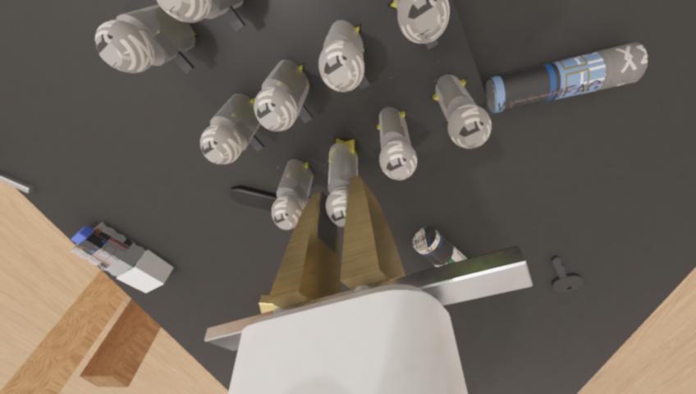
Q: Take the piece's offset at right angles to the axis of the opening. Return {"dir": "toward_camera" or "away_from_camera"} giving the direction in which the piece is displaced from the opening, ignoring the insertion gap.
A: {"dir": "toward_camera"}
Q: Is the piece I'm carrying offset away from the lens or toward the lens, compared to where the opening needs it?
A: It's offset toward the lens.
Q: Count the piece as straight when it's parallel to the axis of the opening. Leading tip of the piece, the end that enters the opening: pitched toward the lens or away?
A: Toward the lens
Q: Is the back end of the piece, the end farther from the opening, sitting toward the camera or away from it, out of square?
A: Away from it
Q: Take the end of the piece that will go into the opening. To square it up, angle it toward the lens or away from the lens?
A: Away from the lens
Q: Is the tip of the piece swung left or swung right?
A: It's swung left.
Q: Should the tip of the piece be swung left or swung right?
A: It should be swung right.
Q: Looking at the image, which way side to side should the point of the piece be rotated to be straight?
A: Right
